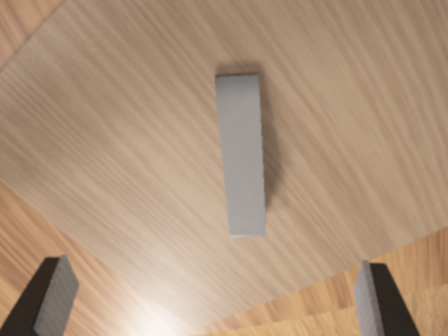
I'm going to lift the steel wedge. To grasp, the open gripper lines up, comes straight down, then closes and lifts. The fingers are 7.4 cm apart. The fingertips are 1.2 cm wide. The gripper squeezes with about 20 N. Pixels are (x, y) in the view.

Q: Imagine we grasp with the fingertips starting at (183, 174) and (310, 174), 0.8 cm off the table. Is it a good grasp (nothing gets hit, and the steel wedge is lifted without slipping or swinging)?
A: Yes
